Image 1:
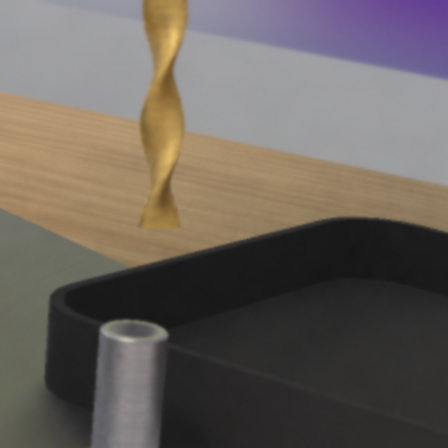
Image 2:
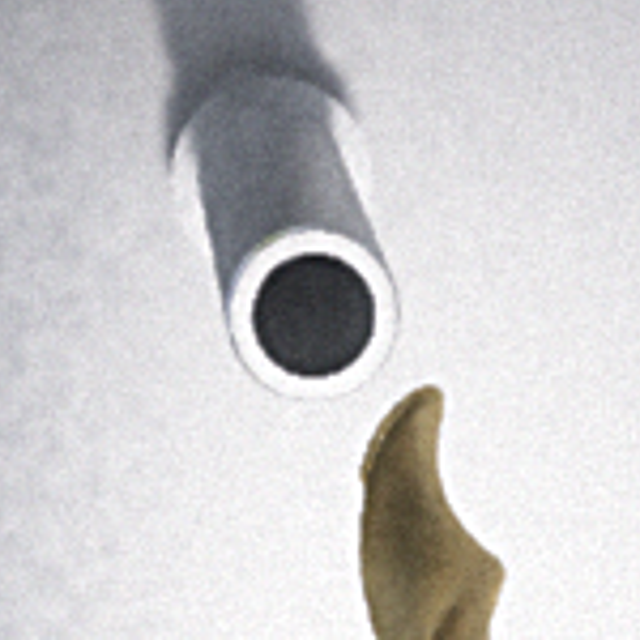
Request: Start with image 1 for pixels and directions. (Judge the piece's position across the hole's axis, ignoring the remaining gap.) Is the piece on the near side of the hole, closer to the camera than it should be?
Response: Yes
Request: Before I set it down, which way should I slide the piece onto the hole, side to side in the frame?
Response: Left
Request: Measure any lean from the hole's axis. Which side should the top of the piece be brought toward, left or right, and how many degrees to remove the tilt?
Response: Right, 3°
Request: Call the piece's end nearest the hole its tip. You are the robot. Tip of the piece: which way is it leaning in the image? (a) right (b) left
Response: a
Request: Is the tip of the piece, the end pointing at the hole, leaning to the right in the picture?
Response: Yes
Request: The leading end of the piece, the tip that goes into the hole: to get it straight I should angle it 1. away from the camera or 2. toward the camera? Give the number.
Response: 1
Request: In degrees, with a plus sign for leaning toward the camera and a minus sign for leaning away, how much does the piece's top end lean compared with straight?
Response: -2°
